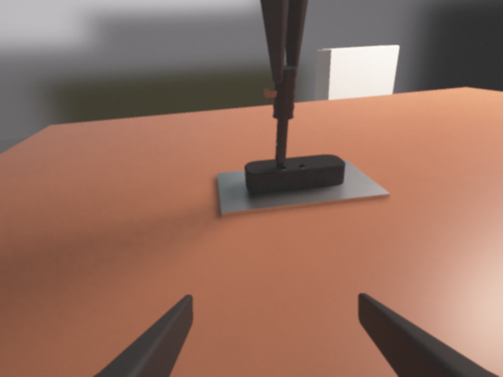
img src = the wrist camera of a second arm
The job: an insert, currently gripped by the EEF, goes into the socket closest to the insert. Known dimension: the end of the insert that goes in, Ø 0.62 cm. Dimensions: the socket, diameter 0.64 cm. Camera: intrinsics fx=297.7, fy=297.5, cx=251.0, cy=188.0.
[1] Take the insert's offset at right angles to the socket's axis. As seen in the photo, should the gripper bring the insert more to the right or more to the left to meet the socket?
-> It should bring it more to the right.
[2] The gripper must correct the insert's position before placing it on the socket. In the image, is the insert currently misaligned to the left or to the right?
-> To the left
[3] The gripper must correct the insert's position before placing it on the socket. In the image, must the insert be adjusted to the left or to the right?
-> To the right
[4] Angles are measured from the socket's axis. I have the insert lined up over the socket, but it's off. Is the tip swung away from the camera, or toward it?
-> Away from the camera.
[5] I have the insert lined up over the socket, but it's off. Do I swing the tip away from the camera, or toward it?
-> Toward the camera.
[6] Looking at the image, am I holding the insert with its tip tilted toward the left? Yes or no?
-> Yes
